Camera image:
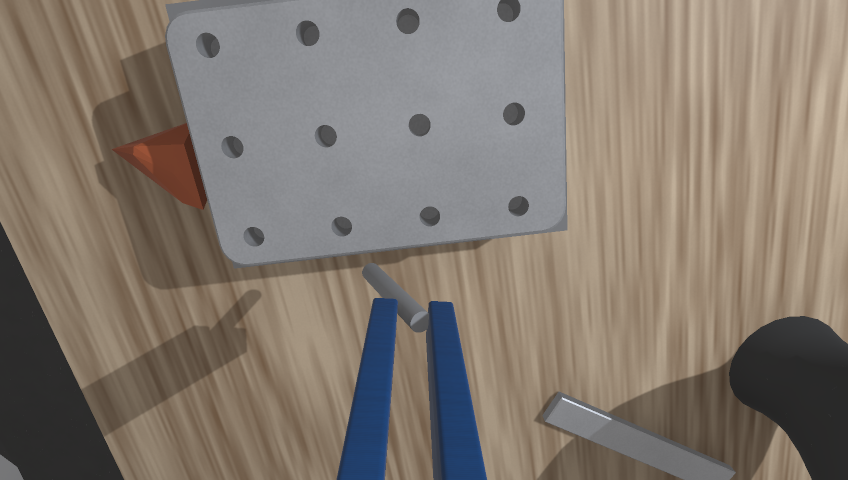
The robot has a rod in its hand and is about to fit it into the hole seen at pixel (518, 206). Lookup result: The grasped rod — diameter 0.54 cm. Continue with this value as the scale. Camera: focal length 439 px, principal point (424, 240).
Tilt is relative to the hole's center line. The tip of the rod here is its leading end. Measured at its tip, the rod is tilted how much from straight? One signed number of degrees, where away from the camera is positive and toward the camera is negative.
-7°
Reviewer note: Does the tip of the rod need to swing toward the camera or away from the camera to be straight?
The tip needs to swing 7° away from the camera.
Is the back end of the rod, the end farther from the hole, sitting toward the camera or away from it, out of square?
Away from it
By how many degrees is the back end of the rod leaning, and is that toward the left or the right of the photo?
24°, toward the right.
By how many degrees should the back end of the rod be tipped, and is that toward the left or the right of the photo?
24°, toward the left.
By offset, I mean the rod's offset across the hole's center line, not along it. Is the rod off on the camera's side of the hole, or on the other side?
the other side
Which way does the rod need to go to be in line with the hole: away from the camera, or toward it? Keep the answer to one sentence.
It needs to go toward the camera.
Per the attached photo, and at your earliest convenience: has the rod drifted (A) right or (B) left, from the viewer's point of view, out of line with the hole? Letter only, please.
B
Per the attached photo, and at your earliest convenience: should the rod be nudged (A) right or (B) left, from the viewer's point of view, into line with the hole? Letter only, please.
A
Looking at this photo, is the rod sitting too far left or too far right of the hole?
It's sitting too far left.
